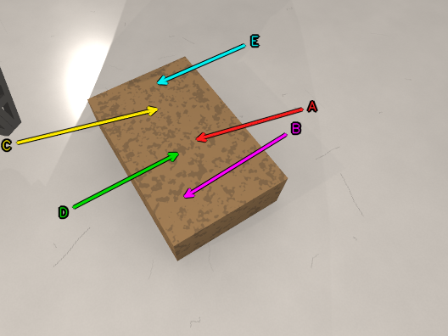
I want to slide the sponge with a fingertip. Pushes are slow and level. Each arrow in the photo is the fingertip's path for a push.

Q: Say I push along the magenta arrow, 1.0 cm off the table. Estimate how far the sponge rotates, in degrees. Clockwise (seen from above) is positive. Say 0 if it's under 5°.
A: 50
